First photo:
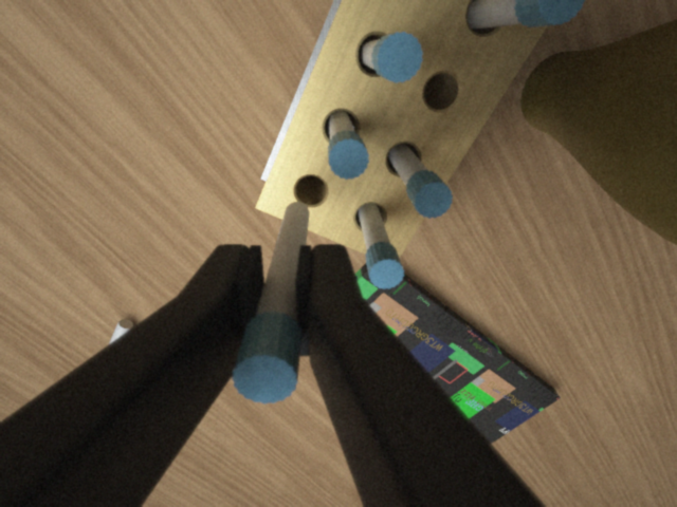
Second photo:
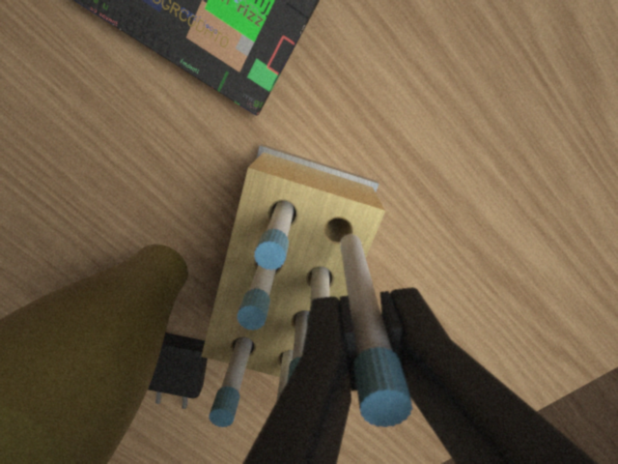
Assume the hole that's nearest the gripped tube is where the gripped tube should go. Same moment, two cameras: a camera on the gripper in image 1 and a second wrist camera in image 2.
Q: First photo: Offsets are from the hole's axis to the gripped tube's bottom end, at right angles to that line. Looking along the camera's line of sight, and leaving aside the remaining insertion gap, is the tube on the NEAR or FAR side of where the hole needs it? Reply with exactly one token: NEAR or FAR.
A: FAR
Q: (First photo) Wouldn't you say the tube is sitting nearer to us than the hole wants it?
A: No
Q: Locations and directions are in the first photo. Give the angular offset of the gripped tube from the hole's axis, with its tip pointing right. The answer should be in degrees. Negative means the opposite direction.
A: 1
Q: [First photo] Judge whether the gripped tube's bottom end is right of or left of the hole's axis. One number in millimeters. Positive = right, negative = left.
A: -4.1
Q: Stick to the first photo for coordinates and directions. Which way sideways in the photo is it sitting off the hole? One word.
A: left
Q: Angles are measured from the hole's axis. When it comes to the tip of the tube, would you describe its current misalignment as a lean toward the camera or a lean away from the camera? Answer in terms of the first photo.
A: Away
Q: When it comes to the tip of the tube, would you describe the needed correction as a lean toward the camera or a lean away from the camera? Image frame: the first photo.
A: Toward
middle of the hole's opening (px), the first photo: [311, 191]
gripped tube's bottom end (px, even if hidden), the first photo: [297, 212]
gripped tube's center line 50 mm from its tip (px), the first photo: [282, 288]
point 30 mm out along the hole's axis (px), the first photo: [308, 222]
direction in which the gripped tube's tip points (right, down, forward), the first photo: [-0.03, -0.44, 0.90]
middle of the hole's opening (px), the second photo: [338, 230]
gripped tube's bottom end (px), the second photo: [350, 242]
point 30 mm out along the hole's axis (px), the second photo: [341, 260]
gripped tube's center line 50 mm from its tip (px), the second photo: [367, 320]
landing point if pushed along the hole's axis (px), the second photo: [347, 226]
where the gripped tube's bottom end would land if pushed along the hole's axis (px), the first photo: [299, 194]
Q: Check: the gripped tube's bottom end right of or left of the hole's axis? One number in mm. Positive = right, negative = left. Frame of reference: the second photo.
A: 4.4
